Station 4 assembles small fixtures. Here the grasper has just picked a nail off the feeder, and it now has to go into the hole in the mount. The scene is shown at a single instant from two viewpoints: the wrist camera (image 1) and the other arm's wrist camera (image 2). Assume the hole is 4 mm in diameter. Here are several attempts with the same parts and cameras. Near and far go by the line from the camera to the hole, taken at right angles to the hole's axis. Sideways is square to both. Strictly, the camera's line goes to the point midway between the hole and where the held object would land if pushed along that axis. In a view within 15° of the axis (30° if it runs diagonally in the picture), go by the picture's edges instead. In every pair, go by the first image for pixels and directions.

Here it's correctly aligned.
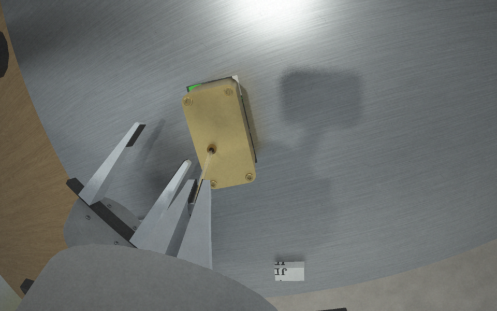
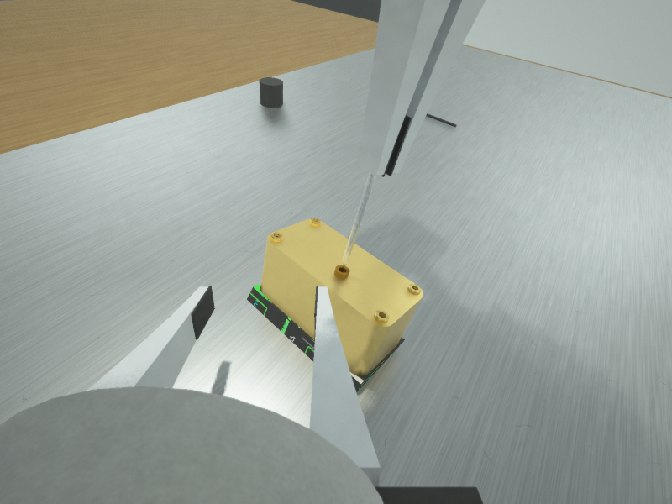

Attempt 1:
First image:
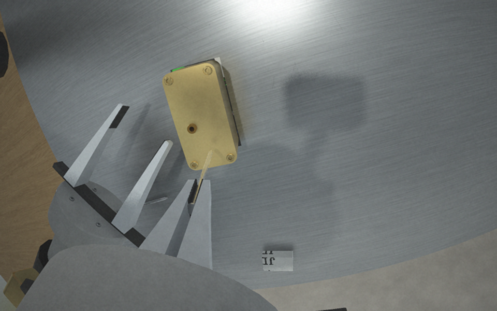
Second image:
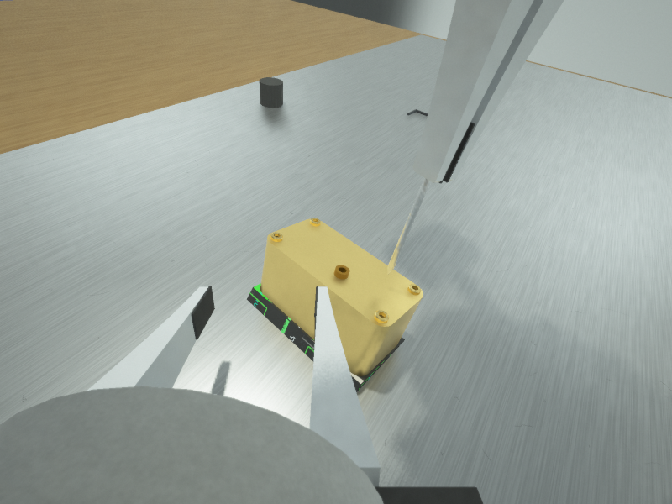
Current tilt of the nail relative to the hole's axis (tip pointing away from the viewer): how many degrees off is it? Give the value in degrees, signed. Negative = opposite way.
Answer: 0
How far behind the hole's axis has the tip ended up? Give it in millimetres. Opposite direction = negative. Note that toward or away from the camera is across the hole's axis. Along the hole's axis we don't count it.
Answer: +7.0
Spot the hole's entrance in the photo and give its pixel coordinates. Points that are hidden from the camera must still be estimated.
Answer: (191, 129)

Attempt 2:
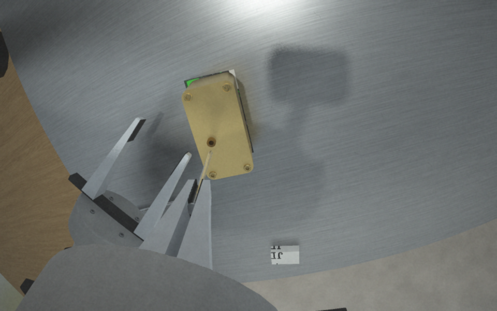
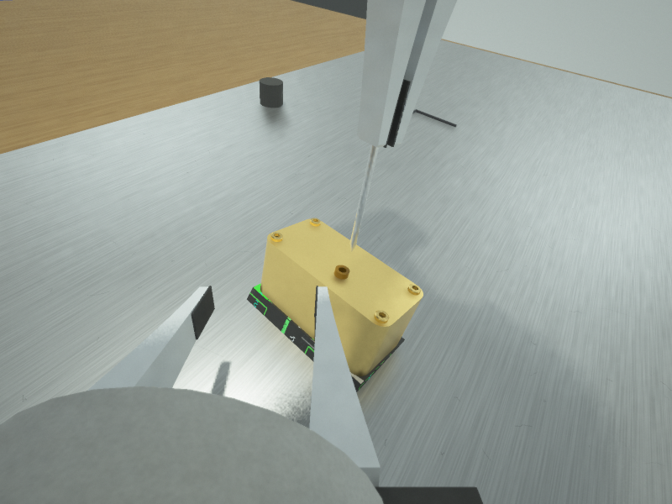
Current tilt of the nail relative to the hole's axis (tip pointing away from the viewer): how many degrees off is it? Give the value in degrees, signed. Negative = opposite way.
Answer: +3
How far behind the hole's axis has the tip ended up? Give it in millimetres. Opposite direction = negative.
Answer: +0.7
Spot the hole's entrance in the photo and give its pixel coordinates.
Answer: (211, 143)
